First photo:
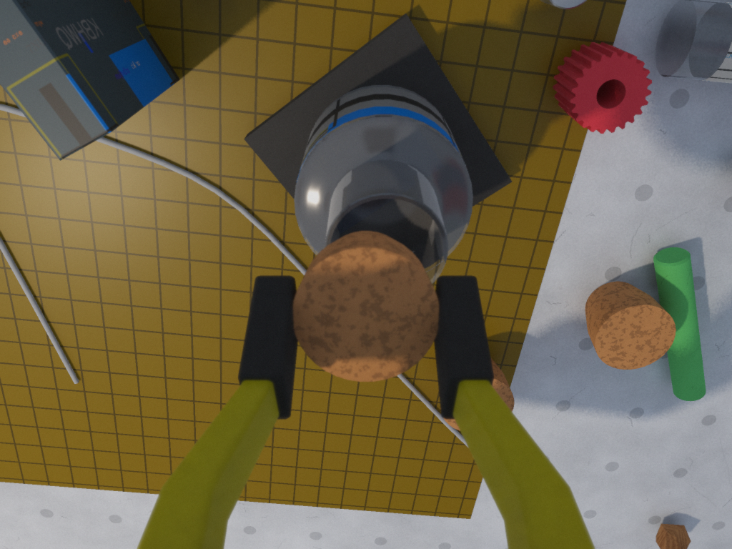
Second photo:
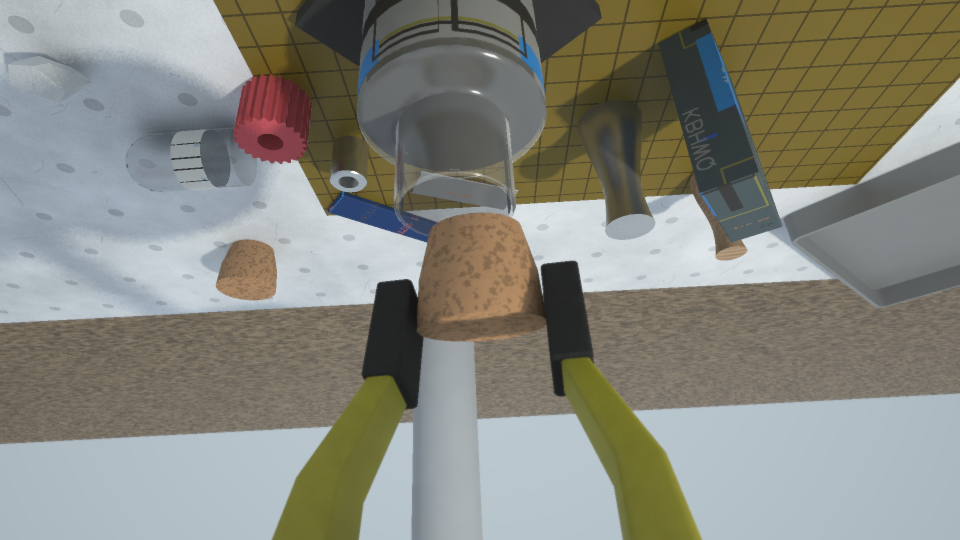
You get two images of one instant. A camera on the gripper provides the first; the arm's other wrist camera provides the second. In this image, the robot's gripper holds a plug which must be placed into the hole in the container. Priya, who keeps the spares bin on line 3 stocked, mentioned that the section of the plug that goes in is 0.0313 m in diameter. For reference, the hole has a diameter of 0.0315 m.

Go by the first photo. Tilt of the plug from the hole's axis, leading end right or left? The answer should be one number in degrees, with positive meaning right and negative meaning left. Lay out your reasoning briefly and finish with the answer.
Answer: Leading end at (365, 275)
20 mm back along its center line: (365, 305)
If it were straight, that would be at (365, 316)
The difference has a component of 0.6 px right
At about 4.24 px/mm, that's 0.6 / 4.24 = 0.1 mm
Its rear end leans asin(0.1 / 20) = 0° that way
Final answer: 0
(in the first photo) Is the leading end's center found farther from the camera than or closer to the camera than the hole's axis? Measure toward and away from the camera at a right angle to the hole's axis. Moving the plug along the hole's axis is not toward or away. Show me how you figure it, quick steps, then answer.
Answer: The first photo: leading end at (365, 275), hole at (386, 251)
The second photo: leading end at (475, 231), hole at (455, 209)
Let g be the gap along the axis, d the offset away from the first photo's camera, and s the offset to the right in the first photo
s ≈ -5.8 mm
In the first photo it looks 6.0 mm out along the axis: 0.46 g + 0.89 d + 0.03 s = 6.0
In the second photo it looks 6.1 mm out along the axis: 0.84 g - 0.54 d + 0.12 s = 6.1
Solving: g = 9.4 mm, d = 2.1 mm
Final answer: Farther
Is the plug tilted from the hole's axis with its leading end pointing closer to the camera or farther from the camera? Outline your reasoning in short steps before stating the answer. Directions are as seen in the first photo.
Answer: Leading end at (365, 275)
20 mm back along its center line: (365, 305)
If it were straight, that would be at (365, 316)
The difference has a component of 10.5 px closer to the camera
At about 3.57 px/mm, that's 10.5 / 3.57 = 2.9 mm
Its rear end leans asin(2.9 / 20) = 8° that way, so its leading end points farther from the camera
Final answer: Farther
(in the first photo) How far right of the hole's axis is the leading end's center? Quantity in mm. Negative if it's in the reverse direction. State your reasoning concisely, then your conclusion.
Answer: Leading end at (365, 275), hole at (386, 251)
Gap along the axis ≈ 9.4 mm
Pushed straight in, it lands at (365, 258)
Its miss has a component of 20.9 px left
Scale that way ≈ 3.59 px/mm
Offset = 20.9 / 3.59 = 5.8 mm
Final answer: -5.8
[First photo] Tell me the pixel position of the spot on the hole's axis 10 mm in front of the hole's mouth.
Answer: (387, 268)
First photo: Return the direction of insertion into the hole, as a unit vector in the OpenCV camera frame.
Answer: [0.00, -0.49, 0.87]
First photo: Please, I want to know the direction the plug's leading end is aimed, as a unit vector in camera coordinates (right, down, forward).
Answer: [0.00, -0.36, 0.93]
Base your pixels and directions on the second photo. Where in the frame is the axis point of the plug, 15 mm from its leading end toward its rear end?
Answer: (479, 285)
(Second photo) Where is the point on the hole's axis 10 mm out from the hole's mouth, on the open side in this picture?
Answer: (456, 240)
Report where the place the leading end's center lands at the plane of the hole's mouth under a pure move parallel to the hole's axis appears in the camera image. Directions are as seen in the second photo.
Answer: (474, 202)
